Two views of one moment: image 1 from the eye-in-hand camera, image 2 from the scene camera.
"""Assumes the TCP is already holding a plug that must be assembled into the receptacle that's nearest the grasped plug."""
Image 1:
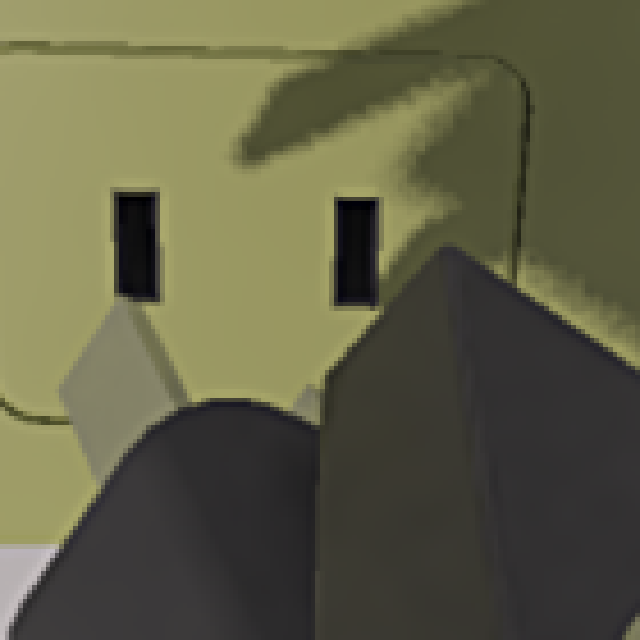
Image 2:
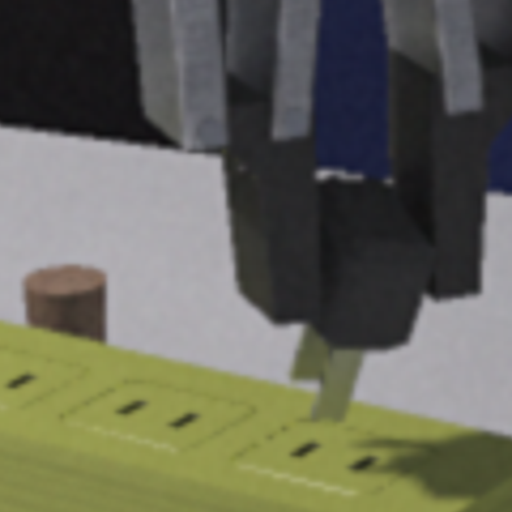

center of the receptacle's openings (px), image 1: [247, 250]
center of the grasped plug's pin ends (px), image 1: [194, 387]
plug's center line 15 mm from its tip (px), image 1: [276, 547]
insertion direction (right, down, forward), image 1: [0.00, -0.62, 0.78]
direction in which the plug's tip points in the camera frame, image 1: [-0.33, -0.58, 0.74]
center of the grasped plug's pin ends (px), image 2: [315, 399]
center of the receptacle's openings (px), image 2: [334, 456]
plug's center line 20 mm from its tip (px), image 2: [343, 308]
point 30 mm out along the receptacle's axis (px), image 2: [329, 303]
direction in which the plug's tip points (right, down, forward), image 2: [-0.18, 0.82, 0.54]
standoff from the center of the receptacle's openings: 11.4 mm
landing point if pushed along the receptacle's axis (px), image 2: [317, 457]
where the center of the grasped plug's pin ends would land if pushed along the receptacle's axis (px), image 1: [206, 278]
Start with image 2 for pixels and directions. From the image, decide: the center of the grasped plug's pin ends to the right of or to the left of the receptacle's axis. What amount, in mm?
3.1 mm left
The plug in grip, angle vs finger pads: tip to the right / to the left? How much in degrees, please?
12° left
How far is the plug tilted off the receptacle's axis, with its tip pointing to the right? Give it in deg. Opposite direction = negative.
-16
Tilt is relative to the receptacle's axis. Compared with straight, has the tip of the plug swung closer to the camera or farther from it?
farther
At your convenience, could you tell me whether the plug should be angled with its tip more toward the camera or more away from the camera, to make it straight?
Toward
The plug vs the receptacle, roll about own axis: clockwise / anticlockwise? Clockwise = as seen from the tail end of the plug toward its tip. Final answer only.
clockwise
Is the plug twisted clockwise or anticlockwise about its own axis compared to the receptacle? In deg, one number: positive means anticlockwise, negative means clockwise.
-35
